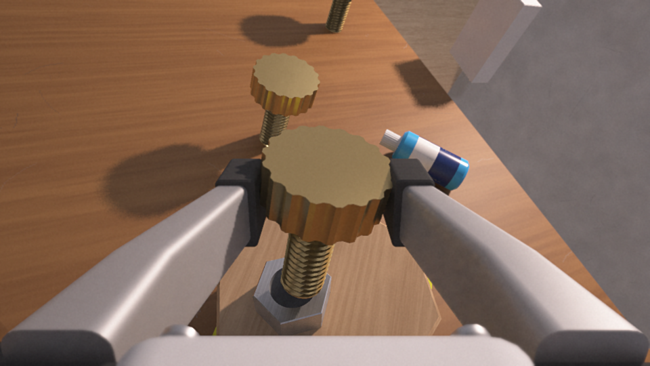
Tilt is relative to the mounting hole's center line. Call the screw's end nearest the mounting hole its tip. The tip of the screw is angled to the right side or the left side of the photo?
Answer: It is angled to the left side.

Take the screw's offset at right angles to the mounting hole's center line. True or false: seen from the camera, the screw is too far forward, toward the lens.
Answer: True

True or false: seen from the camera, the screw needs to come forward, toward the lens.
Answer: False

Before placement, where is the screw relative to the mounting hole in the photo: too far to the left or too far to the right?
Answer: It's too far to the right.

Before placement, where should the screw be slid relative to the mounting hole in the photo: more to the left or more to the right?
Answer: It should be slid more to the left.

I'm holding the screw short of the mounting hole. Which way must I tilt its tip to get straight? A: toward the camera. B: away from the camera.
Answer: B

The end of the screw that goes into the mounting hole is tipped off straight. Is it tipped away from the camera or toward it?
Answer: toward

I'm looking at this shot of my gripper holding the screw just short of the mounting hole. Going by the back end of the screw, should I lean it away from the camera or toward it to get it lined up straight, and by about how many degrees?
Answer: Toward the camera, 9°
